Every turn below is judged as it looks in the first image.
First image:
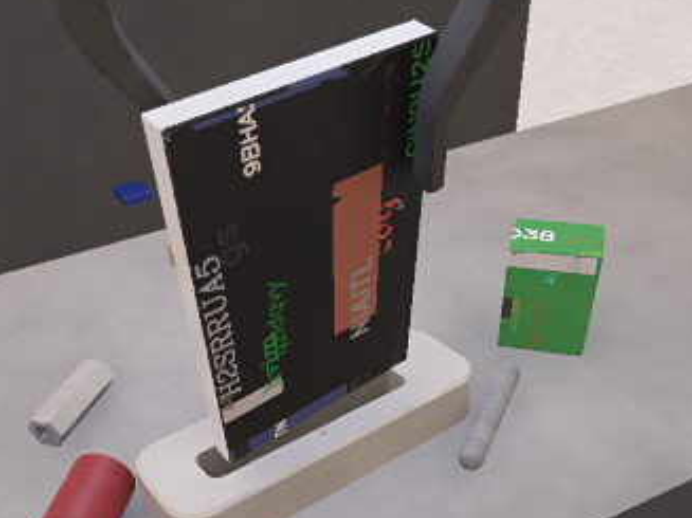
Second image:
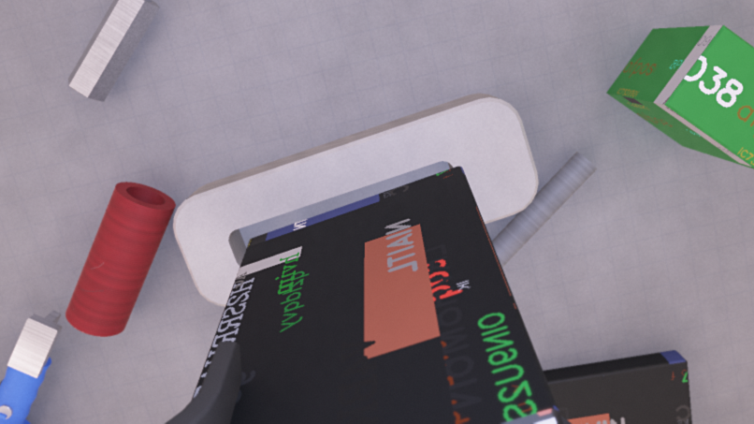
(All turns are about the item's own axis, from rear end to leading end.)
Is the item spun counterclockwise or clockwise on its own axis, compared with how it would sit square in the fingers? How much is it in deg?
counterclockwise, 21 degrees
